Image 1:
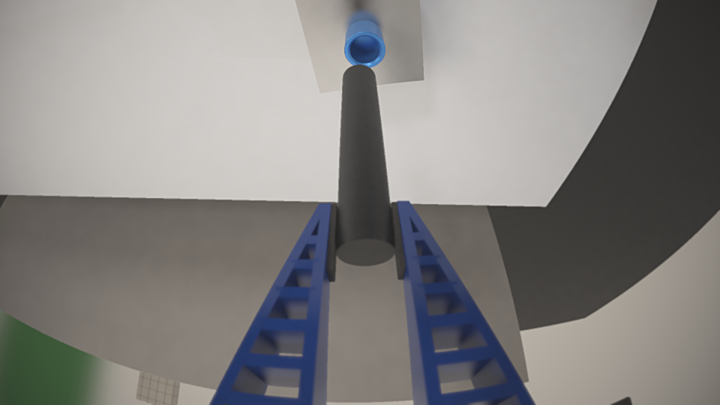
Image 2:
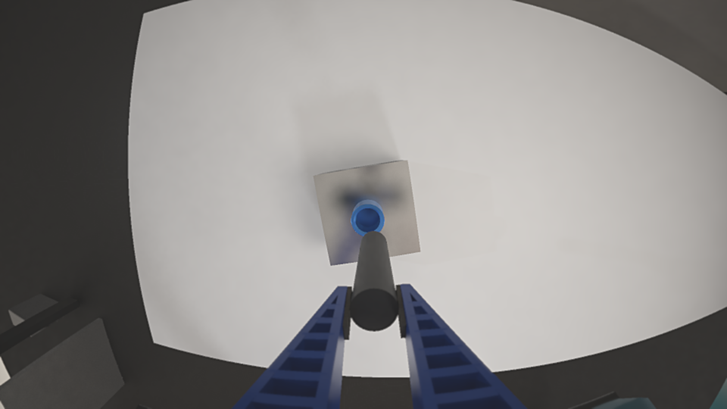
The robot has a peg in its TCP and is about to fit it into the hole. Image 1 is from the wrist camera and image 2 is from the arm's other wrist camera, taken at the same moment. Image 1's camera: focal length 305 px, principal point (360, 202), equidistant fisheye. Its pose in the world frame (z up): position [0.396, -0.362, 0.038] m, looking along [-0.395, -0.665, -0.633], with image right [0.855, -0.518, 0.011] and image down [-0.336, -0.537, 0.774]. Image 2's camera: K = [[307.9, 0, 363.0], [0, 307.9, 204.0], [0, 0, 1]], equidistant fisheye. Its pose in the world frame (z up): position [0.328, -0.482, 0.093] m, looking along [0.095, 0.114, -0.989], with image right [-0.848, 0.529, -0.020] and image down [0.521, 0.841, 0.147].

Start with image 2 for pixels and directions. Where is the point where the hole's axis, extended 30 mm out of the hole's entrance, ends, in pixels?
(367, 228)

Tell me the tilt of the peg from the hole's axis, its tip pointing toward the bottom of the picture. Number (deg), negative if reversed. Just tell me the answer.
2

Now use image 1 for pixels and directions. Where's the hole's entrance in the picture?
(364, 50)

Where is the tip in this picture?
(359, 78)

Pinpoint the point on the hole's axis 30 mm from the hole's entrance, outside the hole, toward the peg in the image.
(366, 68)

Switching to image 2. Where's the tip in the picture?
(373, 243)

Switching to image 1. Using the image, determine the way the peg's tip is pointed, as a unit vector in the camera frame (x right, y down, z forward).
[-0.02, -0.79, 0.61]

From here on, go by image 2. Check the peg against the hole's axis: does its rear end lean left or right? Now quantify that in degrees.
Left, 1°

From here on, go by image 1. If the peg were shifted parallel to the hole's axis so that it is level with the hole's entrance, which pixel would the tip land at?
(358, 43)

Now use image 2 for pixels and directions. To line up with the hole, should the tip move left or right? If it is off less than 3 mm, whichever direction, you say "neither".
Left

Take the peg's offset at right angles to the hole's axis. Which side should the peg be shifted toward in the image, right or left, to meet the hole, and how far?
Left, 5 mm

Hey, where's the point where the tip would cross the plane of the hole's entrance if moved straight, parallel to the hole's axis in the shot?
(373, 226)

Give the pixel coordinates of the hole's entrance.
(367, 220)

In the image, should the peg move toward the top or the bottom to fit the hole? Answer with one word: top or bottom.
top

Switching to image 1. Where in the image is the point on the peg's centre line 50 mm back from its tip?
(361, 136)

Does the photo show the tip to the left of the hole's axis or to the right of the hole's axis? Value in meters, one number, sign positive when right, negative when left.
-0.004

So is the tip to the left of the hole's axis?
Yes
